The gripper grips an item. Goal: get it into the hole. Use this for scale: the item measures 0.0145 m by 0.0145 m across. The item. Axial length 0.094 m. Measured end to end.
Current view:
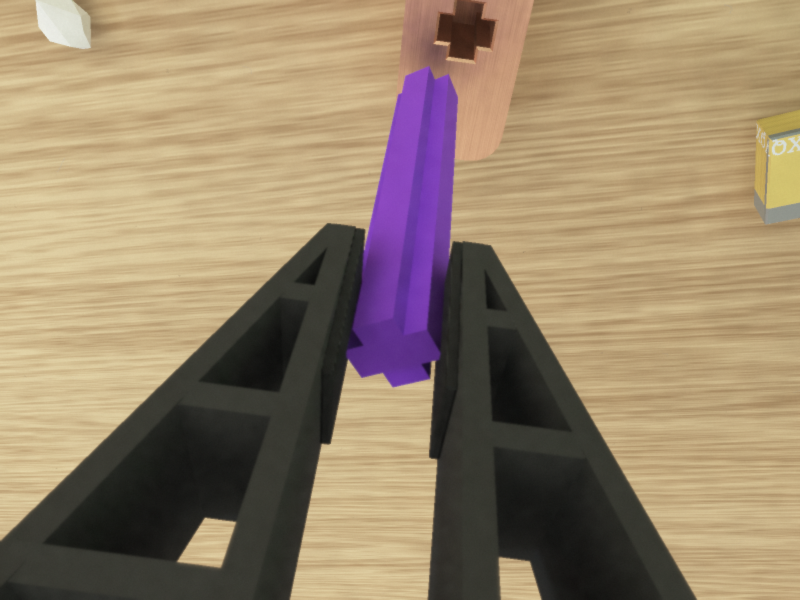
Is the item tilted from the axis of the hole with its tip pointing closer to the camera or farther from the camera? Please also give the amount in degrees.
0°
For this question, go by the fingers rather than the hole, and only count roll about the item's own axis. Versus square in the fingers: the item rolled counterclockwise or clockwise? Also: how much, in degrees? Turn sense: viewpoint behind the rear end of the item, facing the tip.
30° counterclockwise
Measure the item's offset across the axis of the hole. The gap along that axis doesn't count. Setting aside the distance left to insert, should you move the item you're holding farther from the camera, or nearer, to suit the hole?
Nearer
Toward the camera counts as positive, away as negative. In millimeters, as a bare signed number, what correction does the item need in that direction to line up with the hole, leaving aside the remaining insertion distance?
12.9
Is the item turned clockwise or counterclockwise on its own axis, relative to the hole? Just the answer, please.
Counterclockwise
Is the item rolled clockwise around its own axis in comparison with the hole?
No
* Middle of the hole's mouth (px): (465, 32)
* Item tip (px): (428, 95)
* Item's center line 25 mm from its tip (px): (421, 141)
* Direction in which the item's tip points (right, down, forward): [0.09, -0.68, 0.73]
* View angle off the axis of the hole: 19°
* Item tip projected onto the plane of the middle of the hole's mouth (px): (430, 77)
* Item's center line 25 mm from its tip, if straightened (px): (421, 141)
